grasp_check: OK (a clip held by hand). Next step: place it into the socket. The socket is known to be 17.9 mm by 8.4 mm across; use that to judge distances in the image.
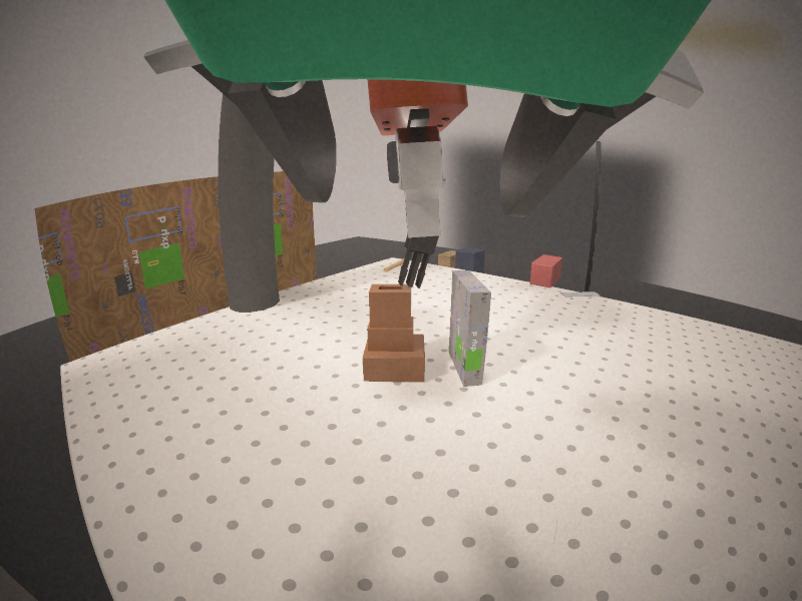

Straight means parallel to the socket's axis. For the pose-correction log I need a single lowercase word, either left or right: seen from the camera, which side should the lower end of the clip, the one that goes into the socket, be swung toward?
right
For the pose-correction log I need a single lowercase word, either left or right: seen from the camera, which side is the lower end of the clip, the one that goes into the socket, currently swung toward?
left
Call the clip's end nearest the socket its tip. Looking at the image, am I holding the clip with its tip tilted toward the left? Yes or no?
Yes
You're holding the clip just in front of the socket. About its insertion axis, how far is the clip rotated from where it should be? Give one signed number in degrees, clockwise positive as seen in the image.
-18.0°
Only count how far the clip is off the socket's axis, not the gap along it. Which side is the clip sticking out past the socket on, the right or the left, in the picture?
right
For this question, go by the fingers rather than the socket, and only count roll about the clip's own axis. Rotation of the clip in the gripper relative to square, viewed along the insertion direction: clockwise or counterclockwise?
Counterclockwise
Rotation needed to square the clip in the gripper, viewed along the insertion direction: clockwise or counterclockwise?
Clockwise
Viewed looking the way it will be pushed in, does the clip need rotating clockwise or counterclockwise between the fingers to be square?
clockwise
